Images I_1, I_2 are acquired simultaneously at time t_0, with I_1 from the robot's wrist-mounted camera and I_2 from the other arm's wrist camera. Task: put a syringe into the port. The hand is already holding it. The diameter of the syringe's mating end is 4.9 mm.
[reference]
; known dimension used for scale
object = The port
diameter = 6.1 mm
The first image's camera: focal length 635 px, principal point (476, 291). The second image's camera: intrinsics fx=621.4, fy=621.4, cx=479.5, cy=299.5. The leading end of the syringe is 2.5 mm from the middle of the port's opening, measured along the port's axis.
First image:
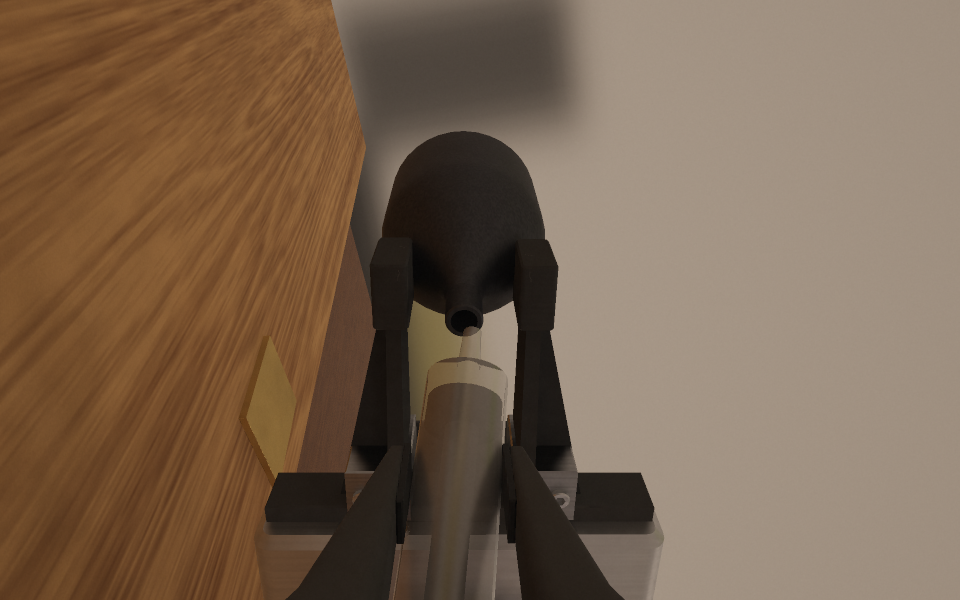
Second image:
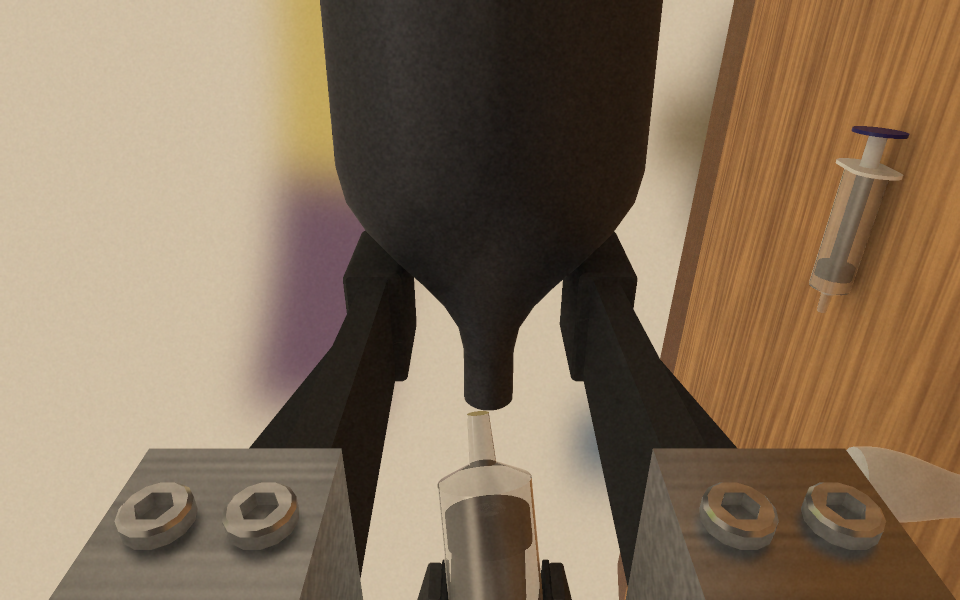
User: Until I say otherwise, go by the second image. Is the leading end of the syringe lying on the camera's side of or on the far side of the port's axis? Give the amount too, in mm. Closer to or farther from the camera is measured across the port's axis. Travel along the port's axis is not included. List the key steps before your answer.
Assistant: The second image: tip at (477, 413), port at (488, 398)
The first image: tip at (472, 331), port at (464, 321)
Let g be the gap along the axis, d the offset away from the second image's camera, and s the offset to the right in the second image
s ≈ -1.9 mm
In the second image it looks 2.7 mm out along the axis: 0.84 g - 0.54 d - 0.01 s = 2.7
In the first image it looks 2.3 mm out along the axis: 0.54 g - 0.84 d - 0.01 s = 2.3
Solving: g = 2.5 mm, d = -1.1 mm
Answer: camera's side, 1.1 mm
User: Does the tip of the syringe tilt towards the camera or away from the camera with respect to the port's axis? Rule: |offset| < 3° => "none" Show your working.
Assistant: Tip at (477, 413)
30 mm back along its center line: (493, 577)
If it were straight, that would be at (478, 540)
The difference has a component of 46.3 px towards the camera
At about 4.1 px/mm, that's 46.3 / 4.1 = 11.3 mm
Its rear end leans asin(11.3 / 30) = 22° that way, so its tip points away from the camera
Answer: away
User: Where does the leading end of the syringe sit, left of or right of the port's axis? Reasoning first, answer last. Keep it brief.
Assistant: Tip at (477, 413), port at (488, 398)
Gap along the axis ≈ 2.5 mm
Pushed straight in, it lands at (477, 401)
Its miss has a component of 10.5 px left
Scale that way ≈ 5.58 px/mm
Offset = 10.5 / 5.58 = 1.9 mm
Answer: left
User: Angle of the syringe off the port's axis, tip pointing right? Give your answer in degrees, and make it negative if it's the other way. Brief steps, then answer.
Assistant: Tip at (477, 413)
30 mm back along its center line: (493, 577)
If it were straight, that would be at (478, 540)
The difference has a component of 15.3 px right
At about 5.25 px/mm, that's 15.3 / 5.25 = 2.9 mm
Its rear end leans asin(2.9 / 30) = 6° that way, so its tip points left
Answer: -6
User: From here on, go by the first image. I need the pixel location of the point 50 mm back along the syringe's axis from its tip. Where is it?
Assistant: (447, 567)
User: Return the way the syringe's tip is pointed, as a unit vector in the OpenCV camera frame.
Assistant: [0.08, -0.78, 0.62]
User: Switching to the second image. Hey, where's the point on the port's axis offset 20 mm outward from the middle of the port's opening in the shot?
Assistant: (487, 486)
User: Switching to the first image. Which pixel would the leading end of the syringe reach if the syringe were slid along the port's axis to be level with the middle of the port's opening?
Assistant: (472, 325)
